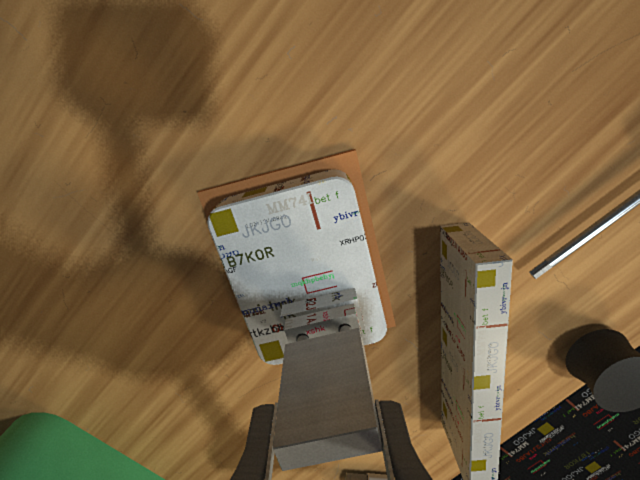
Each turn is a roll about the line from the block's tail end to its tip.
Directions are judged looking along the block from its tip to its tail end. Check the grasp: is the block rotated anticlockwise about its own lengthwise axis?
No
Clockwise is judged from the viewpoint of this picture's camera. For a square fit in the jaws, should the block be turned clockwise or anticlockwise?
Clockwise
